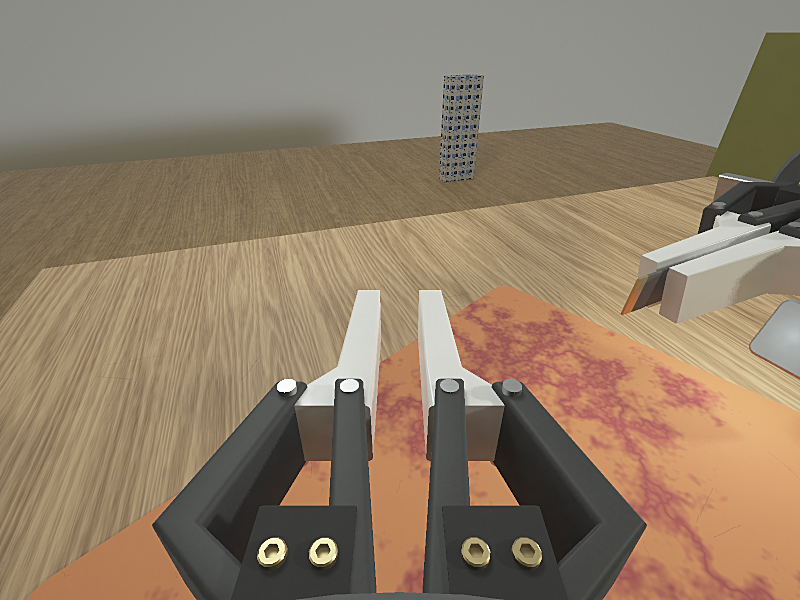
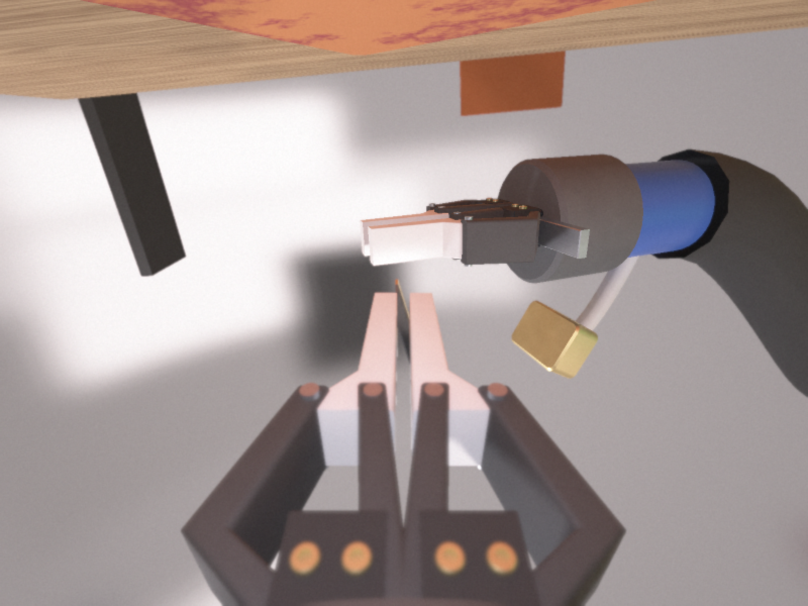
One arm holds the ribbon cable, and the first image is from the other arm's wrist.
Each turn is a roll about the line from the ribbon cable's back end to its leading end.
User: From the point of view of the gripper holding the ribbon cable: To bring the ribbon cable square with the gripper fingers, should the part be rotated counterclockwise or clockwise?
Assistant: Clockwise
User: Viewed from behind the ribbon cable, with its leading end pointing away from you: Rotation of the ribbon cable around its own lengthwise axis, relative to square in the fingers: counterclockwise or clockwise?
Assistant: Counterclockwise
